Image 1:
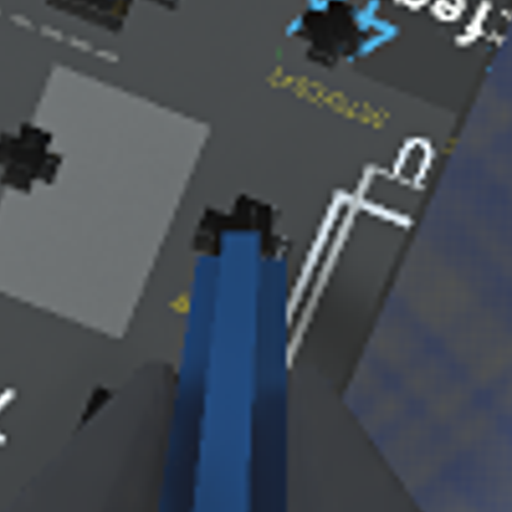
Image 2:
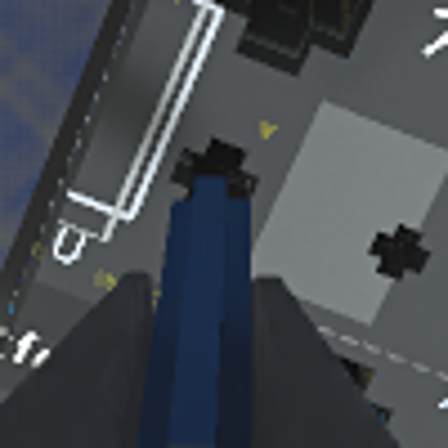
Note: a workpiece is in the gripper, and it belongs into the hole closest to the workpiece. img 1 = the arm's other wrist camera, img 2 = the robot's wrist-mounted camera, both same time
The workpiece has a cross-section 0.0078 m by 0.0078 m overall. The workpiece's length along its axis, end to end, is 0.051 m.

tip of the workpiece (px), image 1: (241, 273)
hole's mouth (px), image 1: (242, 244)
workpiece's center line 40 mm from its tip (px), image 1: (225, 495)
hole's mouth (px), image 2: (214, 179)
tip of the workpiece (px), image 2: (210, 212)
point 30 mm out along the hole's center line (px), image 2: (197, 320)
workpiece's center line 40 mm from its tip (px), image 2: (196, 413)
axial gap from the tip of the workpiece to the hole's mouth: 9 mm
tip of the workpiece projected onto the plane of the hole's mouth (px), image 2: (215, 178)
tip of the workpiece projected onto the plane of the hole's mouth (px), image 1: (241, 245)

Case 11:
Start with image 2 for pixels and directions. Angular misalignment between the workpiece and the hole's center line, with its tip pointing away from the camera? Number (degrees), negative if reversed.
3.9

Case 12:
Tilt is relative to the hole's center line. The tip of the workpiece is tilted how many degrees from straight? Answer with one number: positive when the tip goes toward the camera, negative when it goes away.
-3.9°

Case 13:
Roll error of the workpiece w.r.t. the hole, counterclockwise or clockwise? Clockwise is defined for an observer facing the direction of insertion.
counterclockwise

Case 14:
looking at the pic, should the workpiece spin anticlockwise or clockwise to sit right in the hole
clockwise

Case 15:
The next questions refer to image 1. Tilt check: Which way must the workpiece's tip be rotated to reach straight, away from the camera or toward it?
The tip must be rotated 3.8° away from the camera.

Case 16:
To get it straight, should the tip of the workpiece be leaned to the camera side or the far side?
Lean it 3.8° to the far side.

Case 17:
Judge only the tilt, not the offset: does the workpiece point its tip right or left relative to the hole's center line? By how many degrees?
right, 1.4°
